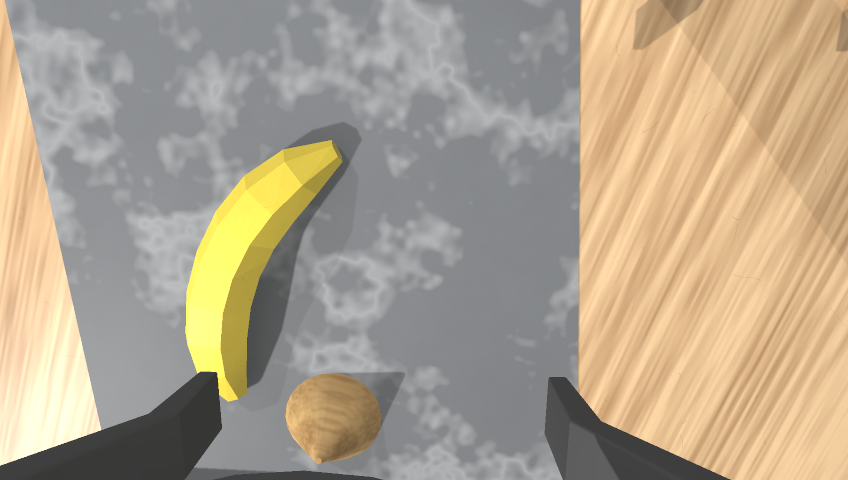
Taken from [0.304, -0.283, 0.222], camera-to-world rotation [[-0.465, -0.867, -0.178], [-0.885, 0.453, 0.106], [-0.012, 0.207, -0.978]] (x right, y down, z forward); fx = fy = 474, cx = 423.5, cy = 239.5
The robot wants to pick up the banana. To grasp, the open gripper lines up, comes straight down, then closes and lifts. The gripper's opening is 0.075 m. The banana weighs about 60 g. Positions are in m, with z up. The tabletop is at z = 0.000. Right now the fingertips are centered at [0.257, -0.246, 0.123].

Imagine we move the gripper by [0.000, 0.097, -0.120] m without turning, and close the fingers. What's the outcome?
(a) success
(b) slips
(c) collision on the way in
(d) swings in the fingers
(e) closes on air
a
